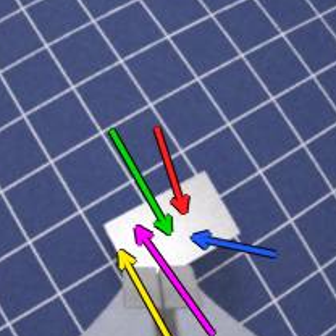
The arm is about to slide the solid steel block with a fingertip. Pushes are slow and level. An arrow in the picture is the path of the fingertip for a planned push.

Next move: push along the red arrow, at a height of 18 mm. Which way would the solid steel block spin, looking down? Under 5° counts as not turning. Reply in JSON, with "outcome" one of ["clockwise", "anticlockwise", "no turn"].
{"outcome": "clockwise"}
